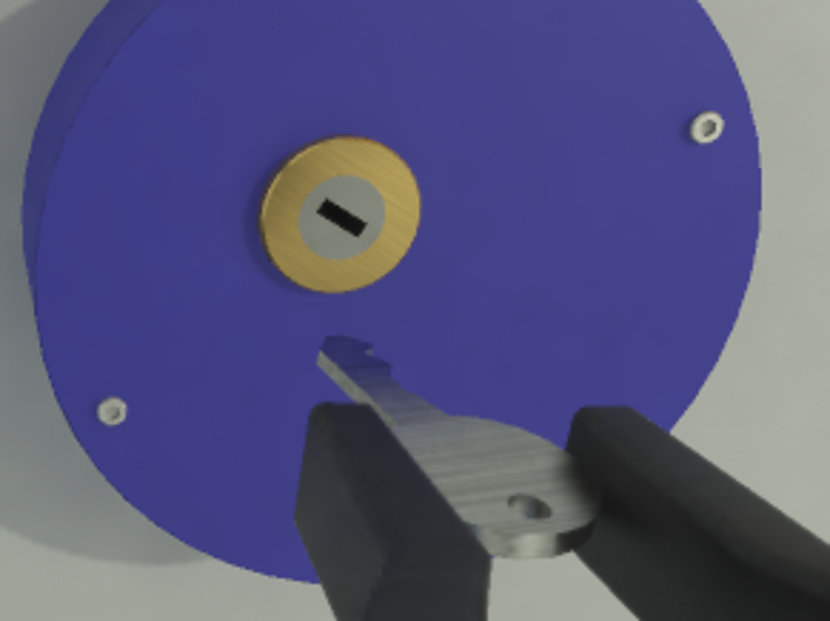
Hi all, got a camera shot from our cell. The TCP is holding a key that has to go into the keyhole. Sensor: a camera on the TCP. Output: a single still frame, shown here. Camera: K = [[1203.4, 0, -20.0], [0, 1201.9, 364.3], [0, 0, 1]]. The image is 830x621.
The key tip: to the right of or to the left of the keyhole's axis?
left
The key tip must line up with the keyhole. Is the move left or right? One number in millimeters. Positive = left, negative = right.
-13.5
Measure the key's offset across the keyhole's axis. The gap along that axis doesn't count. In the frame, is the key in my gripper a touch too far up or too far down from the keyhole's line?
down
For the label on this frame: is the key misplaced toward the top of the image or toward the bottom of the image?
Bottom
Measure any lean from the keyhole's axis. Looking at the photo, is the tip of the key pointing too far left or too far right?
It's pointing too far left.
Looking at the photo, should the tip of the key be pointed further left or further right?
It should be pointed further right.
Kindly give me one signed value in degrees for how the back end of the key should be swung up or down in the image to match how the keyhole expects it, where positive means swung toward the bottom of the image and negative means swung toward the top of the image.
-9°
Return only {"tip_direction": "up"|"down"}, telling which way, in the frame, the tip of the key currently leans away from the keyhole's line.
{"tip_direction": "up"}
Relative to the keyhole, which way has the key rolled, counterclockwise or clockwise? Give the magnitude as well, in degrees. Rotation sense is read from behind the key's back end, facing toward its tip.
counterclockwise, 29°
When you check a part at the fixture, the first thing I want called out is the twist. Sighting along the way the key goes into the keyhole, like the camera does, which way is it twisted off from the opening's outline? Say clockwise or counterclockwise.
counterclockwise
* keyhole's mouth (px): (341, 218)
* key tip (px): (332, 342)
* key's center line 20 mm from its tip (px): (429, 430)
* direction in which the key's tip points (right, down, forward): [-0.27, -0.49, 0.83]
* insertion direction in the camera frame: [-0.02, -0.36, 0.93]
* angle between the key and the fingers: 15°
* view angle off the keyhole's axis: 22°
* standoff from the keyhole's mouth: 43.4 mm
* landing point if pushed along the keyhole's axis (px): (251, 245)
